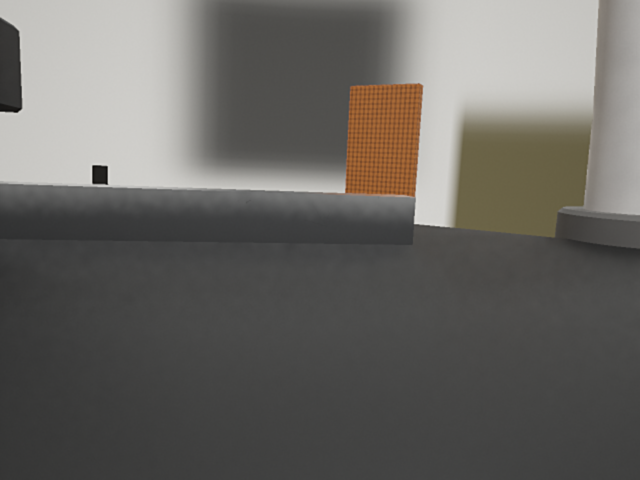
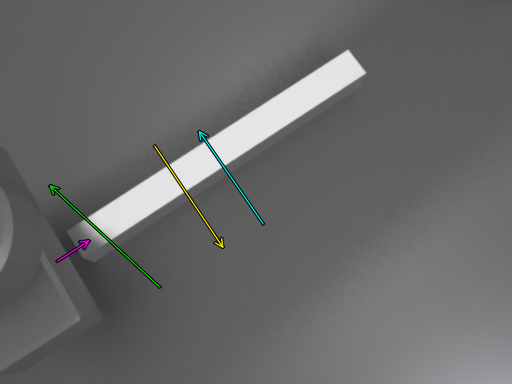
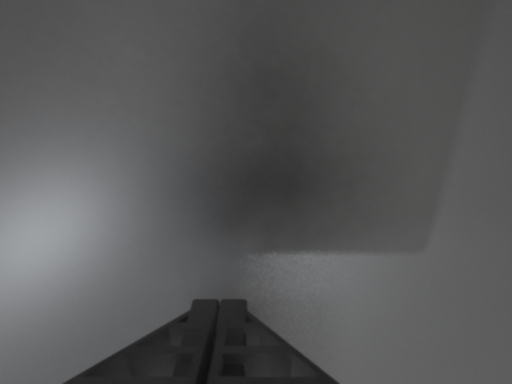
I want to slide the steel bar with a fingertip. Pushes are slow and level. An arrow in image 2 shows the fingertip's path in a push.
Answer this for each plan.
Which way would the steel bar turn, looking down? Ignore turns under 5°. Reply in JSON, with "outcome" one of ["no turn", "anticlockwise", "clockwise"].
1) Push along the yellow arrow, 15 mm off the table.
{"outcome": "anticlockwise"}
